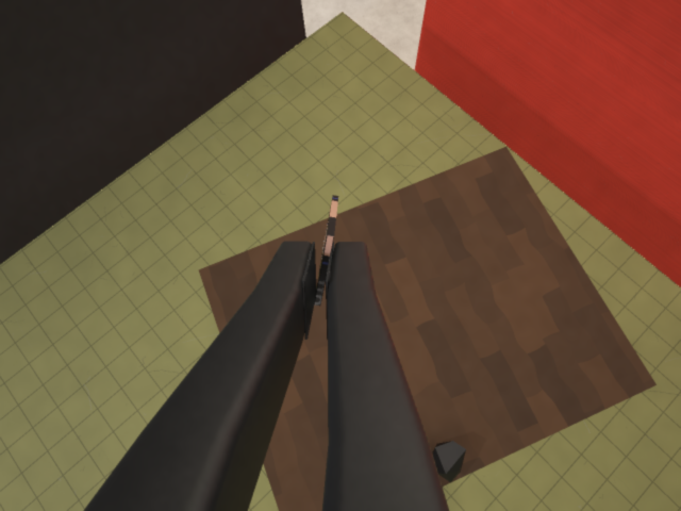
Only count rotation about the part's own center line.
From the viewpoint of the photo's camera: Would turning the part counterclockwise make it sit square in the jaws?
yes
